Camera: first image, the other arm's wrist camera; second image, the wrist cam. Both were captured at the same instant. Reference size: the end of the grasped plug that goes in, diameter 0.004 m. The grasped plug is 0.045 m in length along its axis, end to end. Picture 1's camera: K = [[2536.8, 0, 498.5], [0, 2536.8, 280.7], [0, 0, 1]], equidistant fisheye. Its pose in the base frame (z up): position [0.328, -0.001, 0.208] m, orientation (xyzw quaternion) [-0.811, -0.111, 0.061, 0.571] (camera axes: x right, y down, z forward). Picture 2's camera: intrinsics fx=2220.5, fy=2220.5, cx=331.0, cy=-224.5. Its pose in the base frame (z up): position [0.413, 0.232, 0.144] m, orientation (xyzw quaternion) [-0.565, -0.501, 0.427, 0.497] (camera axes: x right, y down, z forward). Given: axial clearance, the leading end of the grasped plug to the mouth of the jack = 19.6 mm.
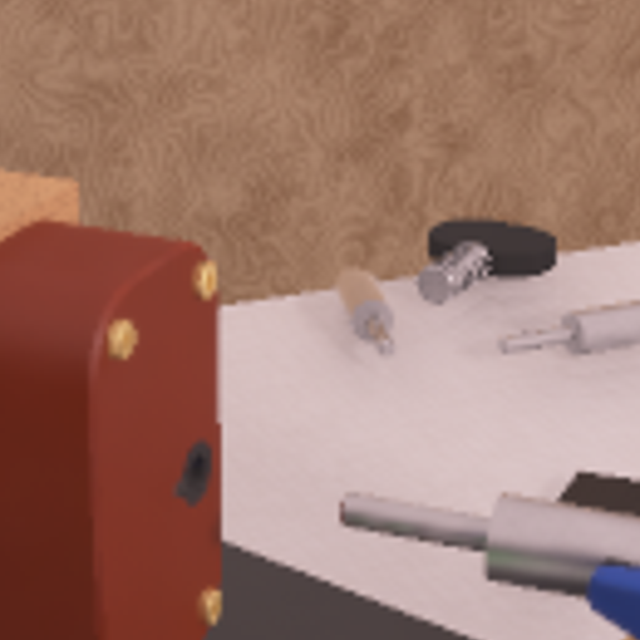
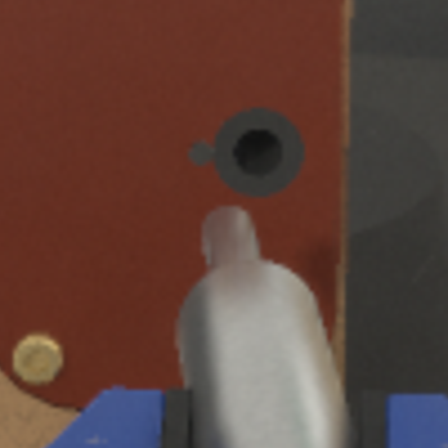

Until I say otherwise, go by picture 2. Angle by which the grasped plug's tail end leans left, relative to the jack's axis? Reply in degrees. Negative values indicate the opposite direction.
-5
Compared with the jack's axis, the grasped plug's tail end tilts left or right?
right
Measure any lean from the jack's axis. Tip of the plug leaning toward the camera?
Yes
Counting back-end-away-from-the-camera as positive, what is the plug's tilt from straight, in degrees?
3 degrees
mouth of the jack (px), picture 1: (196, 472)
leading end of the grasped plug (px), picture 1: (342, 508)
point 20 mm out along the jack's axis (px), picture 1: (354, 502)
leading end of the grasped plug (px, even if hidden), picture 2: (226, 227)
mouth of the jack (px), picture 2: (258, 152)
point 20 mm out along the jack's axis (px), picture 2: (260, 232)
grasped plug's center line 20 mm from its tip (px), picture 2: (251, 340)
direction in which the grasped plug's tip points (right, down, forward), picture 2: [-0.13, -0.19, 0.97]
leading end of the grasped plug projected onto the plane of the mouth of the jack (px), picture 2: (228, 149)
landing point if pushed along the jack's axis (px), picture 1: (187, 478)
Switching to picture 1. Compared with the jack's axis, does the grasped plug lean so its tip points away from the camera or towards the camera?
towards
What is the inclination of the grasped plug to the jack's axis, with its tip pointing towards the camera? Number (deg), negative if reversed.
6
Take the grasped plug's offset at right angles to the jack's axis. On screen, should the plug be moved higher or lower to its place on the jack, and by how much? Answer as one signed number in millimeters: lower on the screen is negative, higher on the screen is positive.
+0.9 mm
